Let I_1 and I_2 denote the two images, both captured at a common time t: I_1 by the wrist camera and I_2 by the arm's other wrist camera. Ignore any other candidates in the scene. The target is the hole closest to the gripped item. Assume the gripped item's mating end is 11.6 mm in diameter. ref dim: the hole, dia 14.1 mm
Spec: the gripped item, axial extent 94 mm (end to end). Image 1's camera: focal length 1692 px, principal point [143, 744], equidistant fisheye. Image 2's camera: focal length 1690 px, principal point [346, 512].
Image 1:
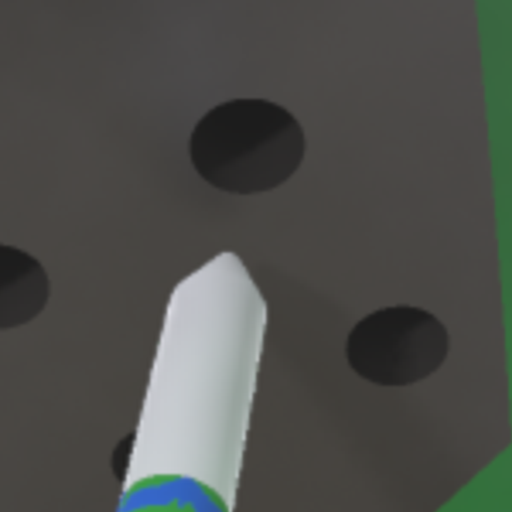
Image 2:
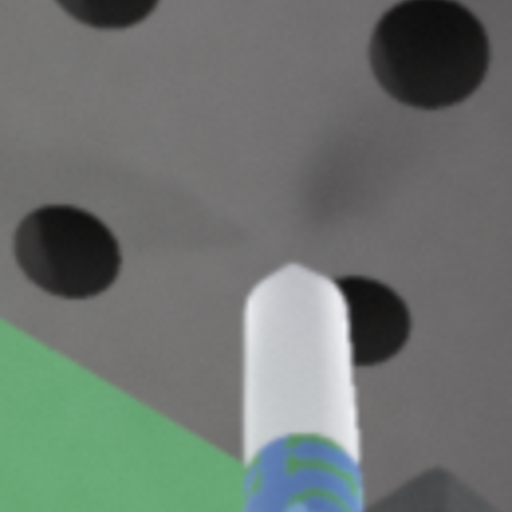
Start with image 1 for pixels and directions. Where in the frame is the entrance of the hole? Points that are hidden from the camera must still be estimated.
[247, 146]
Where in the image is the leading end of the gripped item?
[228, 262]
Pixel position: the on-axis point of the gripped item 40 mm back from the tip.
[183, 474]
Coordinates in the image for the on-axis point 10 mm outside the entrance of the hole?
[252, 192]
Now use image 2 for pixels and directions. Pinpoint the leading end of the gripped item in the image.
[294, 274]
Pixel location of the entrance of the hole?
[357, 322]
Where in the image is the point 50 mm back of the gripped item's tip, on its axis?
[303, 501]
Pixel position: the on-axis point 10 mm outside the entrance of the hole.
[349, 366]
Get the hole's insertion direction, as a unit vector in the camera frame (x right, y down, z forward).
[0.10, -0.64, 0.76]
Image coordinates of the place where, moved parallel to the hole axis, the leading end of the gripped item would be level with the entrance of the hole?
[300, 247]
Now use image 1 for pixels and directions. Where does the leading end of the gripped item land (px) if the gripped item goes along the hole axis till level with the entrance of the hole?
[225, 231]
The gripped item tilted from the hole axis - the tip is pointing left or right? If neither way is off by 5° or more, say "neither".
right
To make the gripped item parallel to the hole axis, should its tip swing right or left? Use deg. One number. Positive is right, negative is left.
-9
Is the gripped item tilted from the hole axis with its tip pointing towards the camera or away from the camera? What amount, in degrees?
away, 3°
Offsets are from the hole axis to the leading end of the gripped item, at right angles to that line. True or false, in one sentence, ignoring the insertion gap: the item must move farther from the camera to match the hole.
False, it must not move farther from the camera.
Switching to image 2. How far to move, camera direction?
9.5 mm away from the camera.
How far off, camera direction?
9.5 mm too close to the camera.
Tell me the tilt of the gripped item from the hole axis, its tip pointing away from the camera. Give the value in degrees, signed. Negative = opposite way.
7
